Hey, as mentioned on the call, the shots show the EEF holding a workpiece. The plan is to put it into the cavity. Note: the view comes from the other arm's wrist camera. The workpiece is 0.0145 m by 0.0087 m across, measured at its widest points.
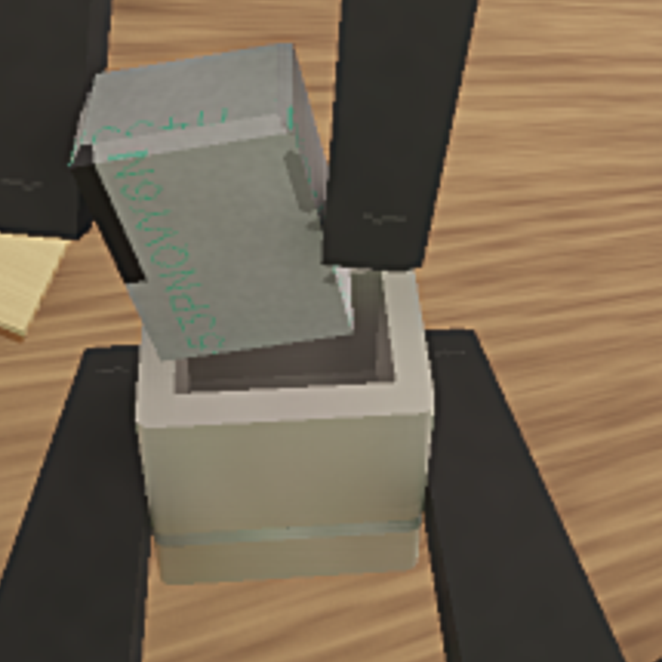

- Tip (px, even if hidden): (260, 307)
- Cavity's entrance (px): (283, 329)
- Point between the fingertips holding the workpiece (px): (202, 247)
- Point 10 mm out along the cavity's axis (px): (281, 241)
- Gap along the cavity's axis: 2 mm
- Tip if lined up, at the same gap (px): (282, 313)
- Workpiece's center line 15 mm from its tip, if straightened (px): (255, 166)
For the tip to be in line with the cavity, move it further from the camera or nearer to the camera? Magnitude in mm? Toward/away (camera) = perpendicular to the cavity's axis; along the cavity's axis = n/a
1 mm nearer
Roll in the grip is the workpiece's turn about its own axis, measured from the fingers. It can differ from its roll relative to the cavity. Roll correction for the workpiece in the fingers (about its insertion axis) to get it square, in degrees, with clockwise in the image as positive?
7.8°
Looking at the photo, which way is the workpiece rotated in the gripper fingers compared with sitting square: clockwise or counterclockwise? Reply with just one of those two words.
counterclockwise
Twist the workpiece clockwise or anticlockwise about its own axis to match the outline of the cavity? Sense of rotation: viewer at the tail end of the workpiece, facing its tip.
Anticlockwise
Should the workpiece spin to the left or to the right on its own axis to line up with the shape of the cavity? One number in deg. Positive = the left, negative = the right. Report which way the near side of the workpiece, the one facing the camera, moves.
-2.5
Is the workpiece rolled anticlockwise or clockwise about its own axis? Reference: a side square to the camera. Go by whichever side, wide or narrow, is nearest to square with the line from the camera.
Clockwise
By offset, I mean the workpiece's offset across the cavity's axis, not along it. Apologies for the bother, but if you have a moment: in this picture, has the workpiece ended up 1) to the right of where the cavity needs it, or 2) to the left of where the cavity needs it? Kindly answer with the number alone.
2
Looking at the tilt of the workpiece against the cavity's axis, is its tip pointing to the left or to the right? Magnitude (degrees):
11.7° right
